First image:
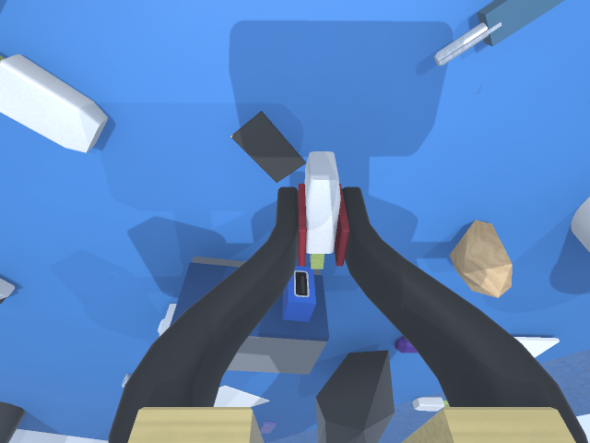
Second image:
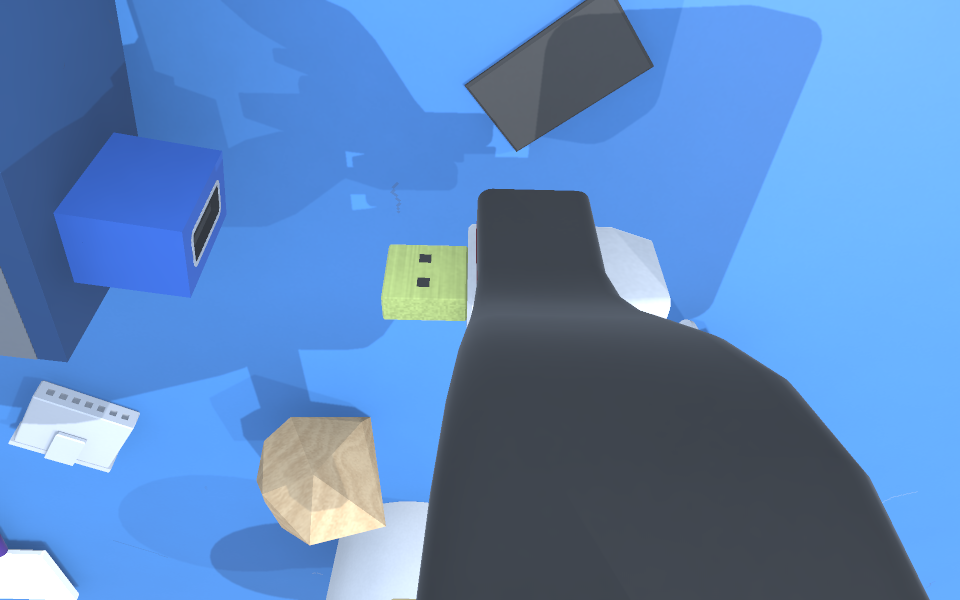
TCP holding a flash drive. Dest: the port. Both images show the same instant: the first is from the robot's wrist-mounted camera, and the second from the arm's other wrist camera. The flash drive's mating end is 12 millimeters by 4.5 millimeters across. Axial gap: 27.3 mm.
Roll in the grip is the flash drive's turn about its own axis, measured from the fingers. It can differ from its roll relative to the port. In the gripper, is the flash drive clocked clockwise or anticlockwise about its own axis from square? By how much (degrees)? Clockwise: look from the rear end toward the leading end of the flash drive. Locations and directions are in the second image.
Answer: 0°
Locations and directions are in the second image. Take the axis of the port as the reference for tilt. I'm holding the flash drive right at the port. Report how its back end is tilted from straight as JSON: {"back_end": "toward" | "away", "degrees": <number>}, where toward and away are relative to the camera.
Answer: {"back_end": "toward", "degrees": 8}
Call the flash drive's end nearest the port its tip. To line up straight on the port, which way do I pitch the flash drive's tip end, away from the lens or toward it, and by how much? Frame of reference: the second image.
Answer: Toward the lens, 8°
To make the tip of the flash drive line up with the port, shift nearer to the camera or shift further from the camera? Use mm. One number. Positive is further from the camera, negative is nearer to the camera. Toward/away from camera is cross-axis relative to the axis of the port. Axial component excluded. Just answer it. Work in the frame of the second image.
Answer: 5
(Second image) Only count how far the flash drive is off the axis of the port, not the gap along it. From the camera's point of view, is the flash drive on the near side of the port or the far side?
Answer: The near side.
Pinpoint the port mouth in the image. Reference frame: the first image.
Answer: (301, 283)
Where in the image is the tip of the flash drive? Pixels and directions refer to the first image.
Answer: (316, 256)
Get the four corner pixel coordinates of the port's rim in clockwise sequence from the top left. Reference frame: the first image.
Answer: (295, 271), (306, 272), (307, 295), (296, 294)
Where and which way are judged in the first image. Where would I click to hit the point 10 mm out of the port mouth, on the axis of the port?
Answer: (305, 269)
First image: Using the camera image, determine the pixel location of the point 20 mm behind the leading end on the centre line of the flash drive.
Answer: (319, 217)
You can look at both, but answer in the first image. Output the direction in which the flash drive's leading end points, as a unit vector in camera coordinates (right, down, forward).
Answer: [0.00, 0.73, 0.69]
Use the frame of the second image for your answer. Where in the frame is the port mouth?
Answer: (206, 222)
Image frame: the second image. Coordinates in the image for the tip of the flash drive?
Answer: (386, 280)
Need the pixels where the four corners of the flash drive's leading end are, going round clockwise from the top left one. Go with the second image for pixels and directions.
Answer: (389, 243), (390, 265), (382, 320), (380, 297)
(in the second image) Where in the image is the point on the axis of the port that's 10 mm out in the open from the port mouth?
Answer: (275, 232)
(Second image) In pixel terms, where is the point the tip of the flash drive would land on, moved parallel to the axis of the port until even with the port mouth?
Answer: (192, 252)
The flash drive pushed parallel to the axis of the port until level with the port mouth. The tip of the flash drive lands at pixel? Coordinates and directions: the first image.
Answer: (301, 296)
